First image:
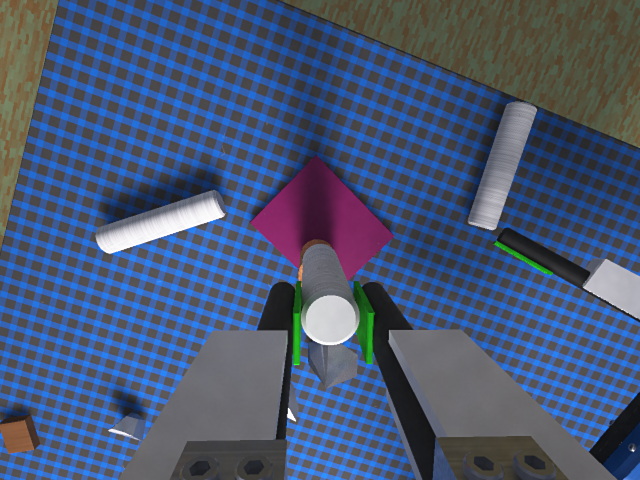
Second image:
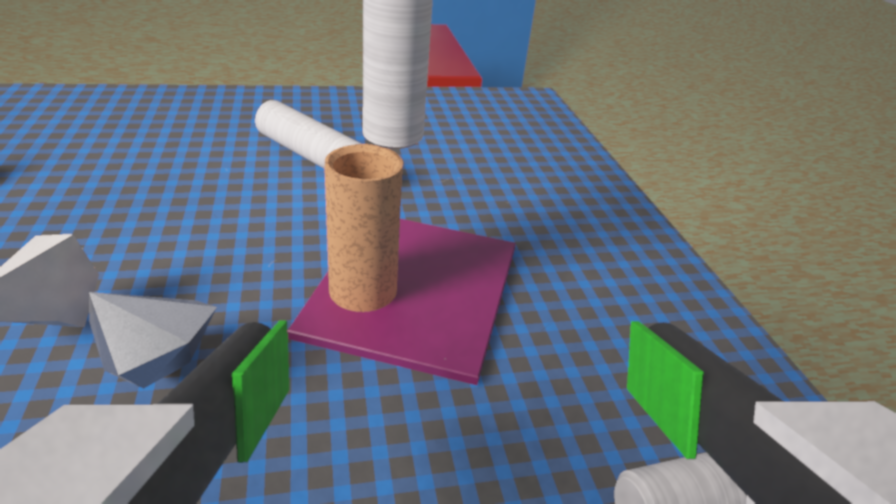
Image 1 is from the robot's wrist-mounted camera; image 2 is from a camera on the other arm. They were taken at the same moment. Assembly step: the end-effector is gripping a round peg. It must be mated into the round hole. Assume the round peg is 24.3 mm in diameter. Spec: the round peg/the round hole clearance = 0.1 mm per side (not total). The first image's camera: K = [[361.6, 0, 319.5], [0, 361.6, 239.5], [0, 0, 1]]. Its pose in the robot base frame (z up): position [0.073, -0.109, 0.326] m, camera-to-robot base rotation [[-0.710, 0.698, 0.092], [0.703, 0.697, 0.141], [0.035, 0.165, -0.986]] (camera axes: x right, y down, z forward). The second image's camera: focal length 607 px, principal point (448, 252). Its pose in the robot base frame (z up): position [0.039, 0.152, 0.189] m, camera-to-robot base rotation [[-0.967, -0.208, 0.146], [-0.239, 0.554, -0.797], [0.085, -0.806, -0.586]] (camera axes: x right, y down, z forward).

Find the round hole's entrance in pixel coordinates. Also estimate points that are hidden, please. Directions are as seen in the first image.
(319, 275)

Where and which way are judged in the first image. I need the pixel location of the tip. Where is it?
(320, 260)

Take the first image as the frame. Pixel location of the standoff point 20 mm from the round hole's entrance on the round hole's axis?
(320, 283)

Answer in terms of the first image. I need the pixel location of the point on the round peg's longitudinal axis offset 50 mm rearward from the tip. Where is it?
(323, 280)

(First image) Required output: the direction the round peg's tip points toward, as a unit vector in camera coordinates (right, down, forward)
[-0.04, -0.17, 0.99]

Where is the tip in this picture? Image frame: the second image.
(393, 137)

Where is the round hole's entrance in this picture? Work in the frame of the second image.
(363, 161)

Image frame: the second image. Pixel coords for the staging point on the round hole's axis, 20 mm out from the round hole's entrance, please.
(364, 114)

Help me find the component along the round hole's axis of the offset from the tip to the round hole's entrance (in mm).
8.2 mm

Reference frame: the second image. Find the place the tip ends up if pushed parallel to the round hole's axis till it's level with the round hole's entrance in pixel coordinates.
(392, 155)

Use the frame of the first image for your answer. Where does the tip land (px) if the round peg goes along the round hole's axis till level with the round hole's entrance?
(319, 257)

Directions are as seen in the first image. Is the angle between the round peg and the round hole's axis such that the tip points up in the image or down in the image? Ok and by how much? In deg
up, 0.2°

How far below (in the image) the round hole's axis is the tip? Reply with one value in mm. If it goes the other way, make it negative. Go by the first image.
-13.1

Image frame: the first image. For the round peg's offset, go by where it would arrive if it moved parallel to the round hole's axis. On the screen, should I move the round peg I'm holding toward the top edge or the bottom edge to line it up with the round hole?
bottom

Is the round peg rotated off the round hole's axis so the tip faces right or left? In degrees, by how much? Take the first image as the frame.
left, 0.3°
